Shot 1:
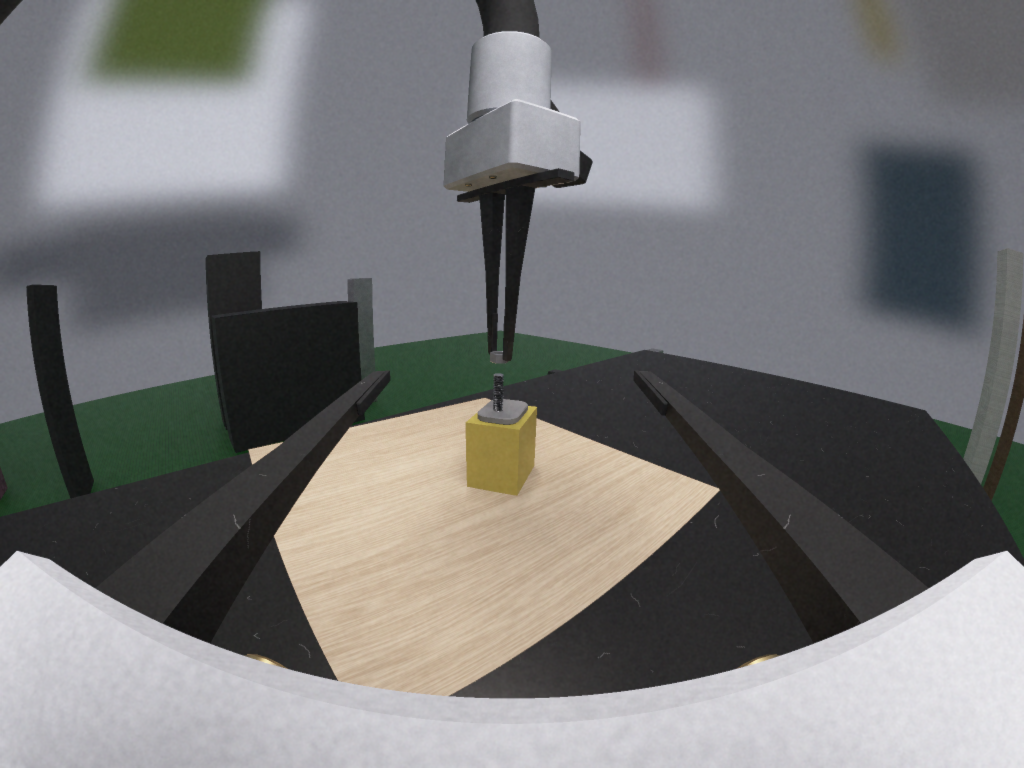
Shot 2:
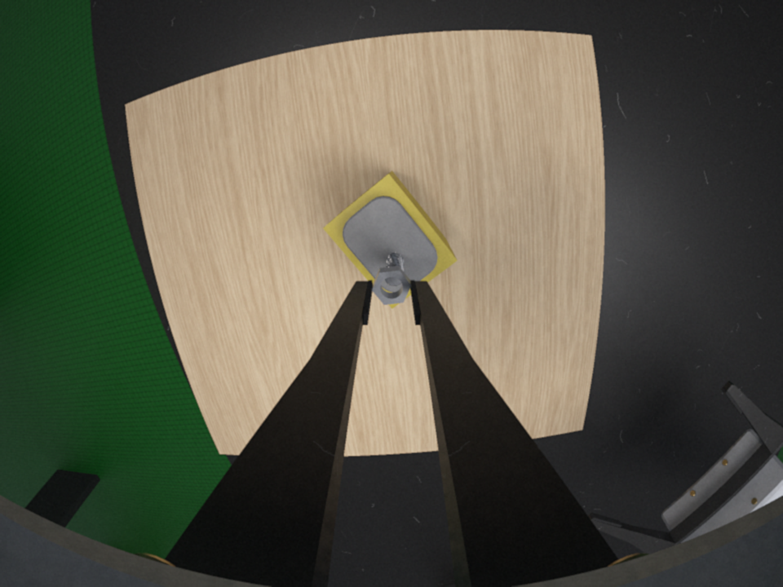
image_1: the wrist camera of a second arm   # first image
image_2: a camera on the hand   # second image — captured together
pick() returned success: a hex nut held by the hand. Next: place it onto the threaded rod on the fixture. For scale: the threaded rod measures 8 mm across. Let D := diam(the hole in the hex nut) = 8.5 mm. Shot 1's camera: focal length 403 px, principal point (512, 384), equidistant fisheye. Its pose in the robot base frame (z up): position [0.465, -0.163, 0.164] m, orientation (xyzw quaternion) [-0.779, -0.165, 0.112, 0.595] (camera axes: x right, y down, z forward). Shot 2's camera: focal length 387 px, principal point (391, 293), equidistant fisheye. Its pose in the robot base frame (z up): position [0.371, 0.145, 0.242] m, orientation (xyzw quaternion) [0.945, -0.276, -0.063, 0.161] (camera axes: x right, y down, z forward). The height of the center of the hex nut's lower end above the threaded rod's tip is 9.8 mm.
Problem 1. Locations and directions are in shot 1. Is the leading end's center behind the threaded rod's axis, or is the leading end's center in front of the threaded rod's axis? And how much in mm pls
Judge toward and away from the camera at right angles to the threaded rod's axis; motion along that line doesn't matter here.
1.3 mm behind
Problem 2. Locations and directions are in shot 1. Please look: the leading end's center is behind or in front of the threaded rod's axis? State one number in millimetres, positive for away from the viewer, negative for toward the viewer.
1.3
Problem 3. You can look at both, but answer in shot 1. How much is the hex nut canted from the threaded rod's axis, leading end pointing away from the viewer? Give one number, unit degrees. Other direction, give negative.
2
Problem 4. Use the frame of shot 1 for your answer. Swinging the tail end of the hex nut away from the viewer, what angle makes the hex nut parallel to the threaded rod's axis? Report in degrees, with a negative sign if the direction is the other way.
2
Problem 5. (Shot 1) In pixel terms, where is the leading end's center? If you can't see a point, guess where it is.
(499, 361)
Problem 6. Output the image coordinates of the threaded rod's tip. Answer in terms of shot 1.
(498, 374)
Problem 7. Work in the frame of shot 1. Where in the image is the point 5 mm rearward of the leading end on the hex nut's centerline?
(499, 355)
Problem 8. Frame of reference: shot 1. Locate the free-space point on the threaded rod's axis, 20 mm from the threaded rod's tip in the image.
(498, 348)
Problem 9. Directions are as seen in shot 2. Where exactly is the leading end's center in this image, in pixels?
(391, 282)
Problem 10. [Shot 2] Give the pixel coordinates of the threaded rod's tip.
(394, 277)
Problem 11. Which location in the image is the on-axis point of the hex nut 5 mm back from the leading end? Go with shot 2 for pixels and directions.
(391, 286)
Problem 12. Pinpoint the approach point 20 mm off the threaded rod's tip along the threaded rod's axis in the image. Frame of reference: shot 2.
(392, 294)
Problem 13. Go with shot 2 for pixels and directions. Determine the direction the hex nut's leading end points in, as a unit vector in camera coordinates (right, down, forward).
[-0.01, -0.34, 0.94]
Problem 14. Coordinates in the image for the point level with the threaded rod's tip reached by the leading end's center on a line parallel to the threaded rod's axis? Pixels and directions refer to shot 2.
(392, 274)
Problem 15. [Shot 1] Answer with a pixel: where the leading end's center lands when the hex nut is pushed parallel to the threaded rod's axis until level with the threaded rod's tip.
(499, 374)
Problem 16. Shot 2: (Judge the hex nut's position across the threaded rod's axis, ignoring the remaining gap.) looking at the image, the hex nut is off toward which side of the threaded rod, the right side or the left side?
the left side
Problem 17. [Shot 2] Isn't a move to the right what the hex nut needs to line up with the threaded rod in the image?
Yes
